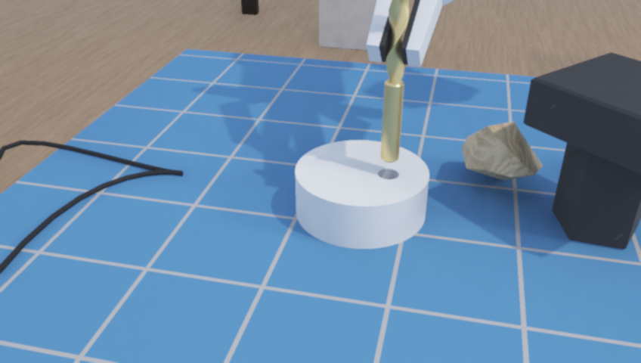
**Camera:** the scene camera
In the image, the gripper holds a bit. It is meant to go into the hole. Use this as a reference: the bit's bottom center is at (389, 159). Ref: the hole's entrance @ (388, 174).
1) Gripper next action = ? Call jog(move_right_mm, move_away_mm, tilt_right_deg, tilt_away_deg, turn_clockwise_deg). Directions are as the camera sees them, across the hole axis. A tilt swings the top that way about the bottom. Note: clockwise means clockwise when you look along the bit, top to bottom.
jog(-0.1, -0.5, 0, 0, 0)
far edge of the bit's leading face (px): (389, 155)
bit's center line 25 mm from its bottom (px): (393, 104)
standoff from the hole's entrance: 7 mm
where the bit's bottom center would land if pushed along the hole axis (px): (388, 173)
